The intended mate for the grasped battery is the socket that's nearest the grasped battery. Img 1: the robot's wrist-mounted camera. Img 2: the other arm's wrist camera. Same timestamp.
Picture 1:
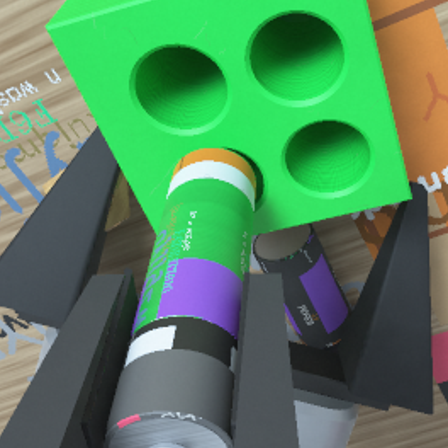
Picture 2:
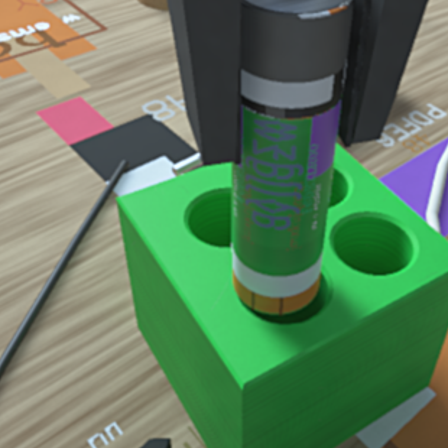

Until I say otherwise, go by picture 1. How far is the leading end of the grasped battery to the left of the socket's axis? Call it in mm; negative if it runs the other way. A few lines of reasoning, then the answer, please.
Tip at (214, 180), socket at (222, 186)
Gap along the axis ≈ 0.2 mm
Pushed straight in, it lands at (214, 180)
Its miss has a component of 8.1 px to the left
Scale that way ≈ 4.55 px/mm
Offset = 8.1 / 4.55 = 1.8 mm
Final answer: +1.8
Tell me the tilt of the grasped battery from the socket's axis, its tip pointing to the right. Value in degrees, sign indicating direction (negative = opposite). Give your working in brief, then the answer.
Tip at (214, 180)
50 mm back along its center line: (183, 365)
If it were straight, that would be at (183, 365)
The difference has a component of 0.0 px to the right
At about 6.43 px/mm, that's 0.0 / 6.43 = 0.0 mm
Its back end leans asin(0.0 / 50) = 0° that way
Final answer: 0
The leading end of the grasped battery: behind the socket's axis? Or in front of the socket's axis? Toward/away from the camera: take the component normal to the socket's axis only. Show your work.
Picture 1: tip at (214, 180), socket at (222, 186)
Picture 2: tip at (275, 280), socket at (284, 285)
Let g be the gap along the axis, d the offset away from picture 1's camera, and s the offset to the right in picture 1
s ≈ -1.8 mm
In picture 1 it looks -0.9 mm out along the axis: 0.59 g + 0.81 d + 0.01 s = -0.9
In picture 2 it looks 0.8 mm out along the axis: 0.65 g - 0.75 d + 0.12 s = 0.8
Solving: g = 0.2 mm, d = -1.2 mm
Final answer: In front
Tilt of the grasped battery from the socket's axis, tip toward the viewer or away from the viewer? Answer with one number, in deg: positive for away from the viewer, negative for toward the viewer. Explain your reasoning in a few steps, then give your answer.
Tip at (214, 180)
50 mm back along its center line: (183, 365)
If it were straight, that would be at (183, 365)
The difference has a component of 0.0 px toward the viewer
At about 4.15 px/mm, that's 0.0 / 4.15 = 0.0 mm
Its back end leans asin(0.0 / 50) = 0° that way
Final answer: 0
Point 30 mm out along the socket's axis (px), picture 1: (207, 281)
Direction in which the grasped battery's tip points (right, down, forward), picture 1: [-0.02, -0.57, 0.82]
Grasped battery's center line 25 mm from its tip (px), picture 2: (280, 192)
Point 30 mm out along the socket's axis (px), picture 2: (292, 176)
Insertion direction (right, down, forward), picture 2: [-0.06, 0.77, 0.64]
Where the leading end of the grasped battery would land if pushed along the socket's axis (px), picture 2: (275, 281)
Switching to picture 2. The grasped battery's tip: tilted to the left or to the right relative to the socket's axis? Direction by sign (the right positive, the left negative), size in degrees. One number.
0
